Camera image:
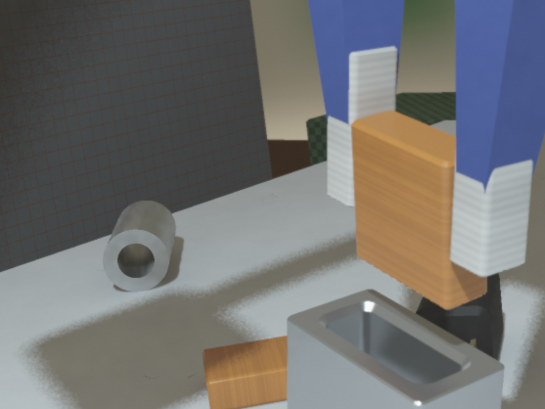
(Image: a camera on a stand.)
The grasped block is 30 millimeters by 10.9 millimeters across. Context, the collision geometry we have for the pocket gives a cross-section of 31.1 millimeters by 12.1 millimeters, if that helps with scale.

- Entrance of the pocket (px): (392, 340)
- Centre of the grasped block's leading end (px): (419, 276)
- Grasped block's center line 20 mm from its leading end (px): (417, 184)
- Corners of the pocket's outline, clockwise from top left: (321, 318), (367, 302), (468, 362), (421, 382)
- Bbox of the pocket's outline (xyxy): [321, 302, 468, 382]
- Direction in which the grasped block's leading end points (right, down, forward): [0.01, 0.91, 0.42]
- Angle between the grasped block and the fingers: 4°
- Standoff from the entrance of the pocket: 12.2 mm
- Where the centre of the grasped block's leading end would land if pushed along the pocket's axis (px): (416, 329)
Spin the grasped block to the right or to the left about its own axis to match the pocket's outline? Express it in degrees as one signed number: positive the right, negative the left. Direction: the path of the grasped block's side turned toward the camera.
3
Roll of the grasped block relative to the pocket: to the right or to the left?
Left
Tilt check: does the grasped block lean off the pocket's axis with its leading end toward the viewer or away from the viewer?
Away
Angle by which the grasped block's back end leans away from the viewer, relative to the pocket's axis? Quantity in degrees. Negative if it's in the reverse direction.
-3
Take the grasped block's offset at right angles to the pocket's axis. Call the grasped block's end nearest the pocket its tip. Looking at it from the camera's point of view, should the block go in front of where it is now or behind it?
front
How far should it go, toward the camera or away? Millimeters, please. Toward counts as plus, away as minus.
+4.7 mm
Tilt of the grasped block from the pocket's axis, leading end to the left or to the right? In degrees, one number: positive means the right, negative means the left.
4
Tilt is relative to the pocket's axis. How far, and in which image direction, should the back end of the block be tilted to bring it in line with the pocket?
4° to the right
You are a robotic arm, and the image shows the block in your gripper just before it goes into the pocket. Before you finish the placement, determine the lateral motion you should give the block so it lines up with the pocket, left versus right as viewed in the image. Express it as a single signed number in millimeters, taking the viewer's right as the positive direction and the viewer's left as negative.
-4.8 mm
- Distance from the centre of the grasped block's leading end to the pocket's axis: 6.7 mm
